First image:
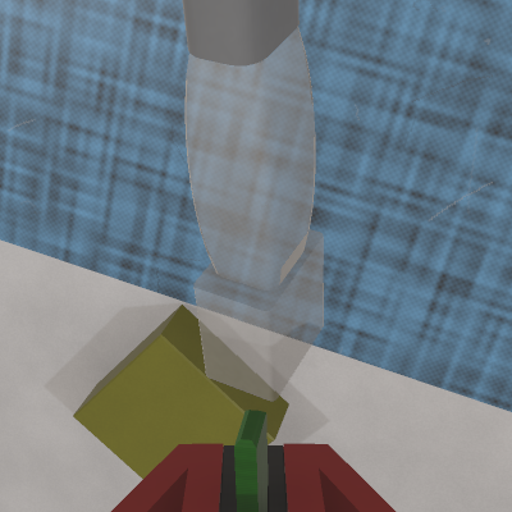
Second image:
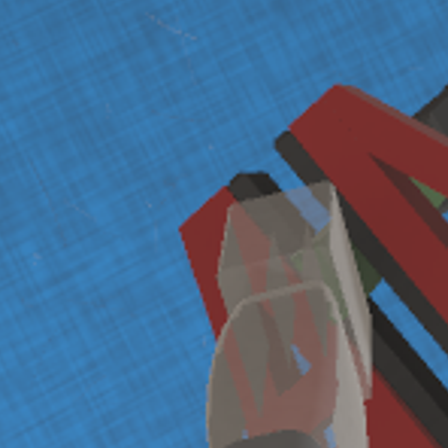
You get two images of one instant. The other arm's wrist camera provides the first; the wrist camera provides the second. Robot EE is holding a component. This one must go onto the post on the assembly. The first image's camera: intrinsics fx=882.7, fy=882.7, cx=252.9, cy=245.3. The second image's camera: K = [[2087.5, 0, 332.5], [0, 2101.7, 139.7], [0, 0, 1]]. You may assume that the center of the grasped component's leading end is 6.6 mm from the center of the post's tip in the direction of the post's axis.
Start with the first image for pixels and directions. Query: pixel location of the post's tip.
(250, 424)
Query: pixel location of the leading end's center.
(266, 351)
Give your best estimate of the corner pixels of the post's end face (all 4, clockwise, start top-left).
(249, 409), (260, 410), (251, 440), (240, 439)
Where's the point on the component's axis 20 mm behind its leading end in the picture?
(254, 175)
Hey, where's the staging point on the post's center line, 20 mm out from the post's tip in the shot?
(243, 230)
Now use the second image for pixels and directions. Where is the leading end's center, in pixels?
(300, 263)
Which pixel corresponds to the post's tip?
(322, 285)
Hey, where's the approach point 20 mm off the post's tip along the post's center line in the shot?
(264, 350)
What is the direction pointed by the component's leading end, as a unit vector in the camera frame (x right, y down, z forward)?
[0.02, -0.33, 0.94]
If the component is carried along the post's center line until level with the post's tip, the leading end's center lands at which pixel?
(318, 246)
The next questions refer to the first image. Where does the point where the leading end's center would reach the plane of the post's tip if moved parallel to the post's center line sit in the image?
(267, 409)
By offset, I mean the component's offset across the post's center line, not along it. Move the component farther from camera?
No
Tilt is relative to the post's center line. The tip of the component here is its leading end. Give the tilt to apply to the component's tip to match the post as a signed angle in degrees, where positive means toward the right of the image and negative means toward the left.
-2°
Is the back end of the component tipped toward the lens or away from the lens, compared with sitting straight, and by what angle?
Toward the lens, 15°
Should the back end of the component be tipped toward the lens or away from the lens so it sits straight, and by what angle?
Away from the lens, 15°
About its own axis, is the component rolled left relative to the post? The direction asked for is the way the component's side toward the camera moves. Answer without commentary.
yes
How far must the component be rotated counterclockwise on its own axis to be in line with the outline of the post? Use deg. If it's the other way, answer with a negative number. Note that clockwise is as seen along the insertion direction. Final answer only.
19
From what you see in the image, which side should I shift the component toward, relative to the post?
The left
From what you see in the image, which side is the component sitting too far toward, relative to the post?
The right
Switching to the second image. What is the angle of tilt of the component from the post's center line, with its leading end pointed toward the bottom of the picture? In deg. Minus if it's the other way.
-12
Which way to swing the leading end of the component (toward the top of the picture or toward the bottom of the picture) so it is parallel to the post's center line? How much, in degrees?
12 degrees down
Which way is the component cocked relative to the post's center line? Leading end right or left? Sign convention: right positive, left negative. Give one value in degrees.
-9
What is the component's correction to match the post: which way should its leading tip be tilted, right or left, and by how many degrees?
Right, 9 degrees
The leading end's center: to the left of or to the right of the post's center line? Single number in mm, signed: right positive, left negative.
-0.3
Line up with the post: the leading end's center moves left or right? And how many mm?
0.3 mm right
